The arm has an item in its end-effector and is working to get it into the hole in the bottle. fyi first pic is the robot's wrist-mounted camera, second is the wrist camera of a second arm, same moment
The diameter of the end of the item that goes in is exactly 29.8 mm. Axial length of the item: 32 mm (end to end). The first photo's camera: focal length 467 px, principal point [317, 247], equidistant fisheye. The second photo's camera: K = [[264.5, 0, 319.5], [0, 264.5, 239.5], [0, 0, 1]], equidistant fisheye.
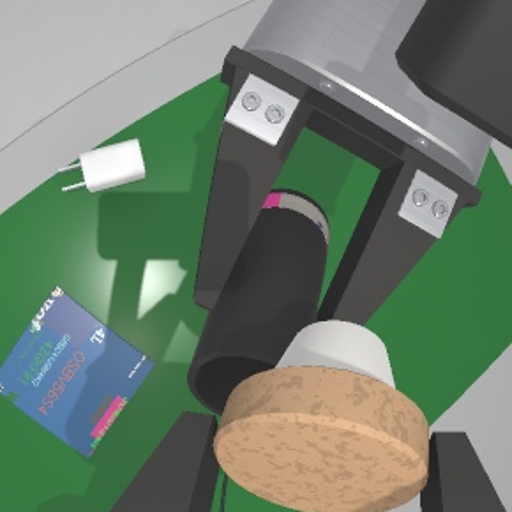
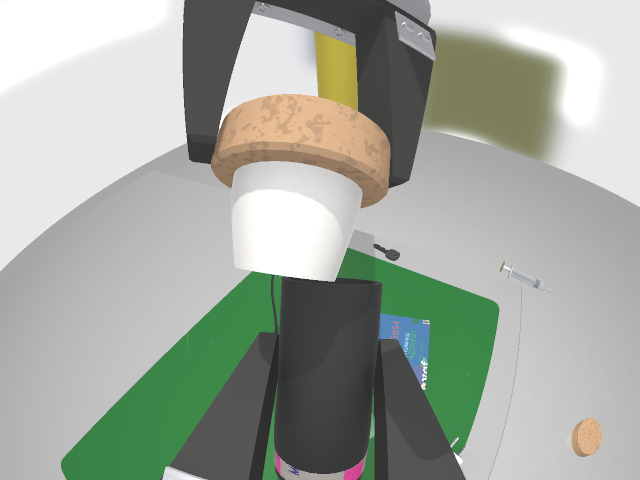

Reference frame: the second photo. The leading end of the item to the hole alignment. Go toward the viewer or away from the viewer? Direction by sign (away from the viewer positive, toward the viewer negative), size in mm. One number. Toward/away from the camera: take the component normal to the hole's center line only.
30.1
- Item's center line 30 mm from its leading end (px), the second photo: [303, 150]
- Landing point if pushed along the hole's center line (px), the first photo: [339, 345]
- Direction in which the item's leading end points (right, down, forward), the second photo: [-0.13, 0.98, -0.12]
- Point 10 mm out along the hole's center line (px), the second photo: [333, 250]
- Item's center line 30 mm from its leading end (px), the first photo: [319, 468]
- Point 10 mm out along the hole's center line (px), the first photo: [240, 421]
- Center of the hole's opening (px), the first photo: [246, 391]
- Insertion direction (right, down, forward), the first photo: [0.07, -0.58, 0.81]
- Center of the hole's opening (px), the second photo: [332, 280]
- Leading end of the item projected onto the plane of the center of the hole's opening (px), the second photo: [284, 287]

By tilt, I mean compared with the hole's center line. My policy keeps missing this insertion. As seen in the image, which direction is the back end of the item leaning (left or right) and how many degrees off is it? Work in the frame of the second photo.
Right, 4.5 degrees

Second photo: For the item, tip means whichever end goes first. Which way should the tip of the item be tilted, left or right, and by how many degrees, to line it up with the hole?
Right, 4.5 degrees
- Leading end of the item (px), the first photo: [339, 354]

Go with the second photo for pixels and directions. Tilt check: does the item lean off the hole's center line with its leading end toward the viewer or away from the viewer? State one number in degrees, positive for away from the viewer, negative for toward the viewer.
-2.5

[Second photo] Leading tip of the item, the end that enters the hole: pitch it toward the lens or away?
Away
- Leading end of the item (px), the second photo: [284, 274]
